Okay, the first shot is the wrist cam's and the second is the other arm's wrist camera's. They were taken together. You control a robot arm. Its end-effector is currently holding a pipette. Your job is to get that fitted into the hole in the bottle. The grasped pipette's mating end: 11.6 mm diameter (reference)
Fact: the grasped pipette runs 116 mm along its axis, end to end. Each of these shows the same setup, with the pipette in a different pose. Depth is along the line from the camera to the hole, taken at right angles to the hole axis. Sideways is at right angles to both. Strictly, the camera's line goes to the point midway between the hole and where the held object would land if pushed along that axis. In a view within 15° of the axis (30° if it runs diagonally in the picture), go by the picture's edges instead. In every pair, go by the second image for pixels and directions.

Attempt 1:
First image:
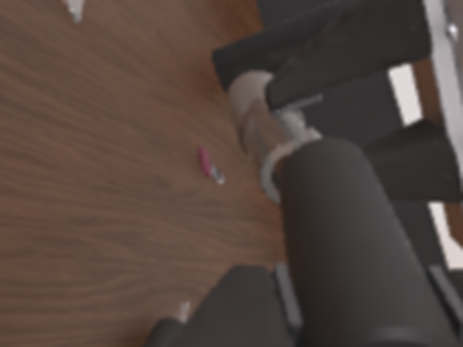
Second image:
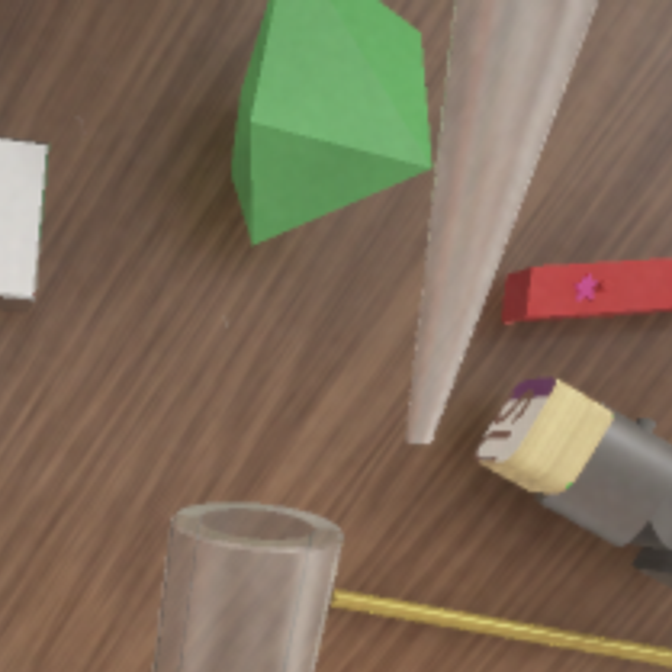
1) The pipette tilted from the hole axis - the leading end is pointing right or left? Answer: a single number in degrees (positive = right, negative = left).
0
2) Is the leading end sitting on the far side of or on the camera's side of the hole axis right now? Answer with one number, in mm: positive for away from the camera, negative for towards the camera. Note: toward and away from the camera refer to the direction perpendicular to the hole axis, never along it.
-1.1
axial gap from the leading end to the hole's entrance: 9.9 mm

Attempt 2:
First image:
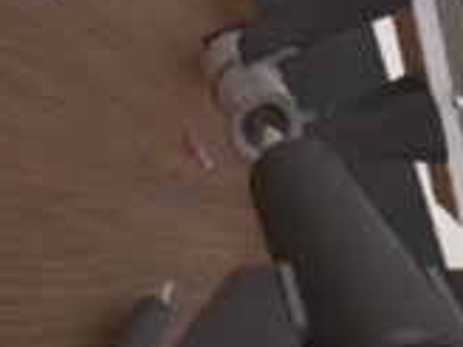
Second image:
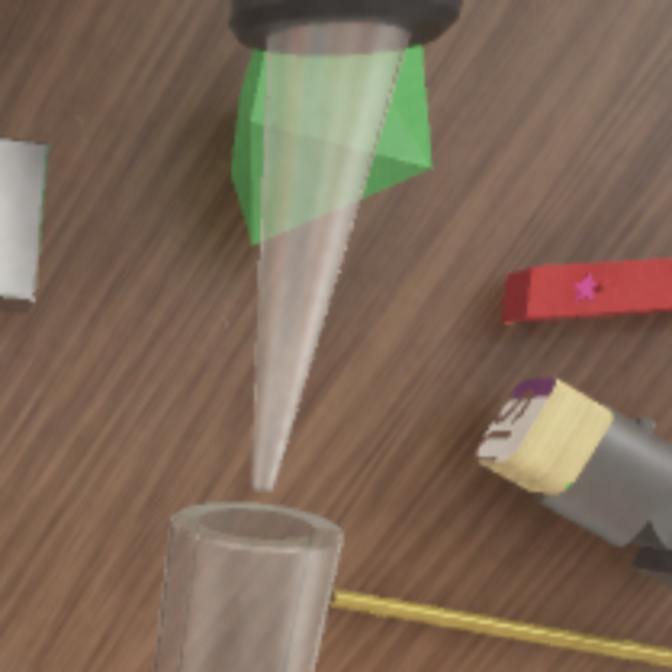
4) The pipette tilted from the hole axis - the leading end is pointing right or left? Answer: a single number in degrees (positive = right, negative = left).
0
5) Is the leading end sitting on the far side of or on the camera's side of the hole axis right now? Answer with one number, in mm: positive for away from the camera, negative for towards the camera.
0.0
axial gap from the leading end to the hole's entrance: 3.8 mm

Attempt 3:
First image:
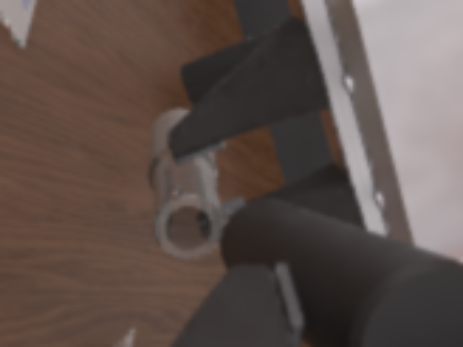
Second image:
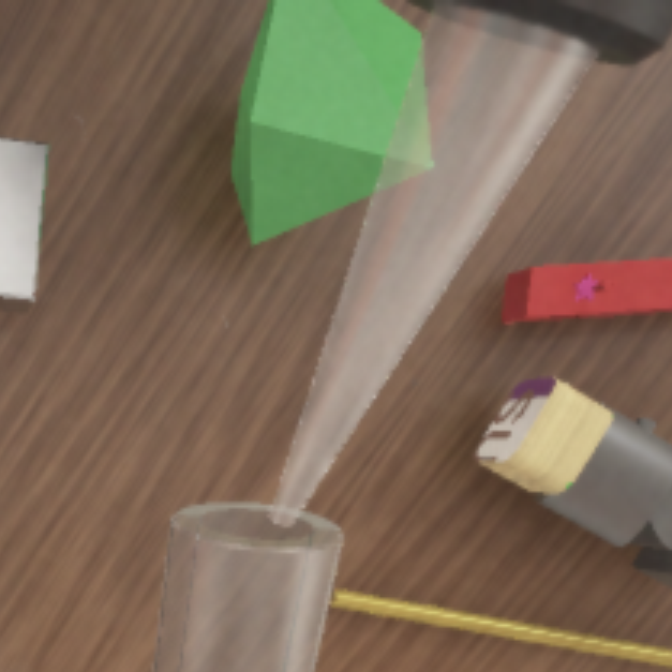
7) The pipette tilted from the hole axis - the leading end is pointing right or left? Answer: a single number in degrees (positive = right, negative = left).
-15
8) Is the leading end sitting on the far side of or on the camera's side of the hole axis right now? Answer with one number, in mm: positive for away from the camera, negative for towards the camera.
-10.1
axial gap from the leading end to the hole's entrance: 3.1 mm

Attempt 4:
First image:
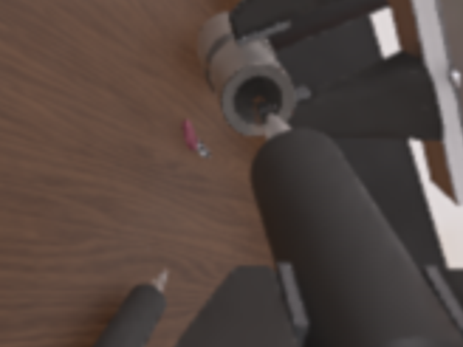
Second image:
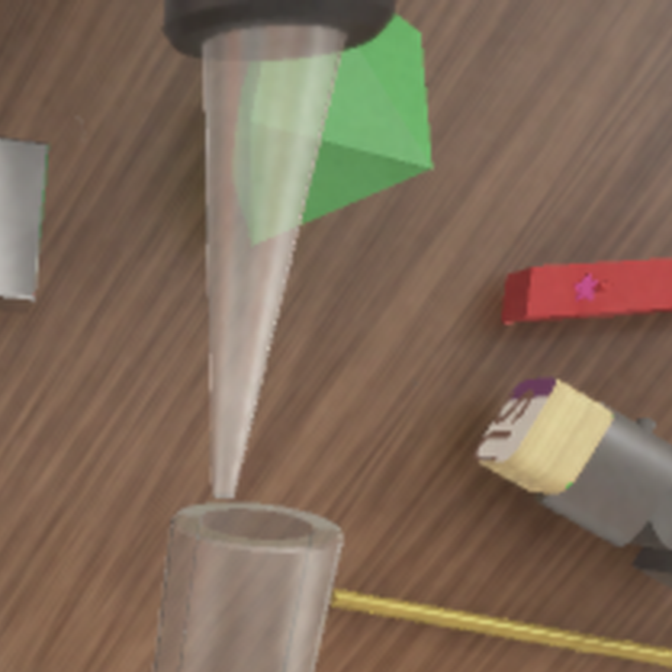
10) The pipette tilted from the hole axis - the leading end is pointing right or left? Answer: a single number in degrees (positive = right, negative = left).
2
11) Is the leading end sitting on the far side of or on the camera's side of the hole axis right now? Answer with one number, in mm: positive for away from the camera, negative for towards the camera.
-2.7
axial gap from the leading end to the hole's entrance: 3.2 mm

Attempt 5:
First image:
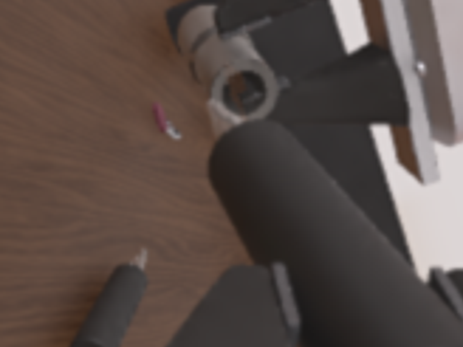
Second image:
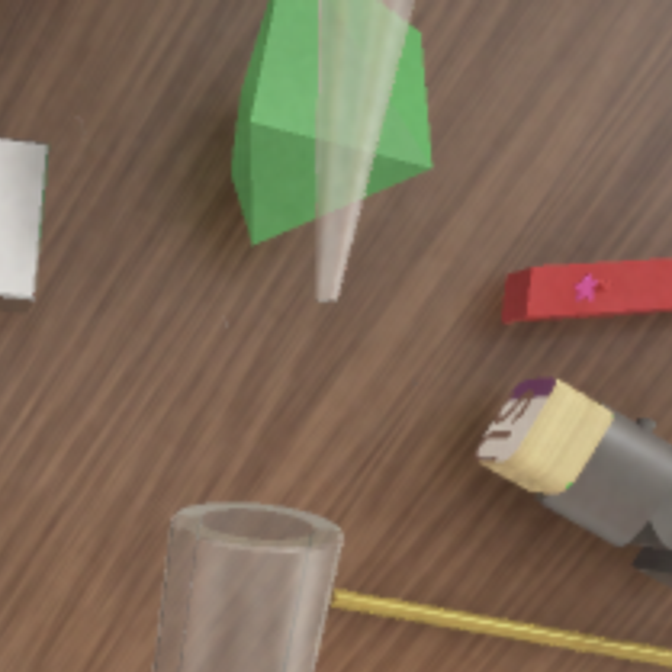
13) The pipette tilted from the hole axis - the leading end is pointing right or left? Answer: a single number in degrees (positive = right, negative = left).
3
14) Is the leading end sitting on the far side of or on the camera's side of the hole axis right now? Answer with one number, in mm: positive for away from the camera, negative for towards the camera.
11.4
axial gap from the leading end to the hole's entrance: 21.5 mm
